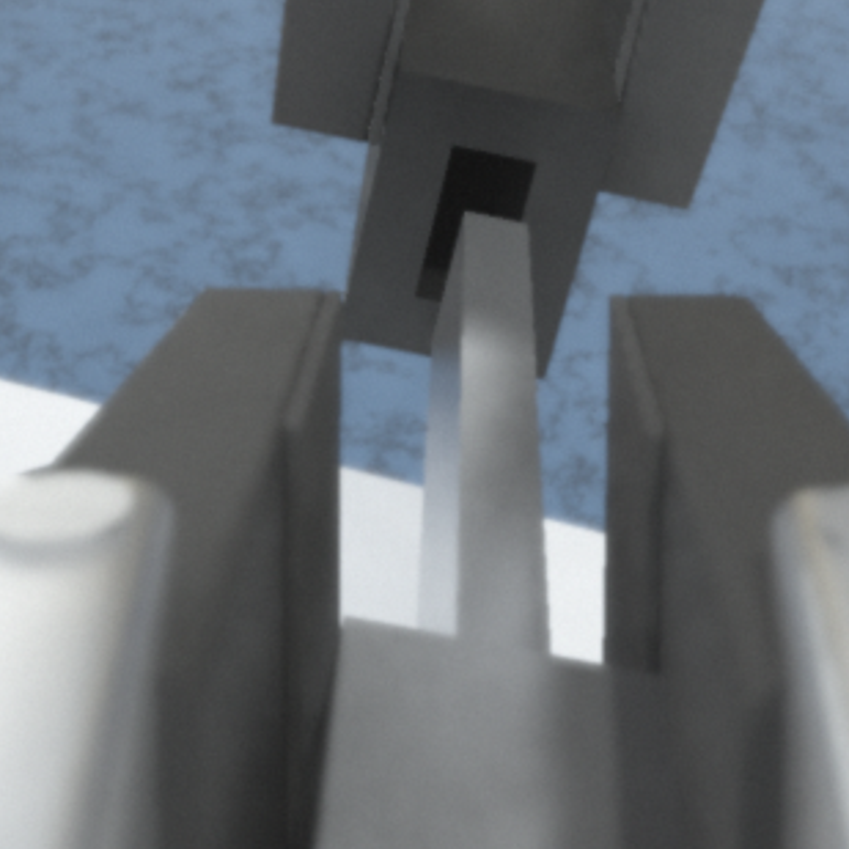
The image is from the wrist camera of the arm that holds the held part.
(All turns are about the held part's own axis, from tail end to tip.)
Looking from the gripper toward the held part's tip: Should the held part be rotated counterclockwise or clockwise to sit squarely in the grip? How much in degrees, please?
Counterclockwise, 12.3°
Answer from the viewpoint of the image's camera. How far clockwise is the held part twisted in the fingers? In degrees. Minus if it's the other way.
12.3
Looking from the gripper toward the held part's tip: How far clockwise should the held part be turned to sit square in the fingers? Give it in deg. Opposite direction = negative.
-12.3
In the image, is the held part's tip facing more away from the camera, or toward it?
Away
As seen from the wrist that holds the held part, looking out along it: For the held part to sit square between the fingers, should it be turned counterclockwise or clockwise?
Counterclockwise
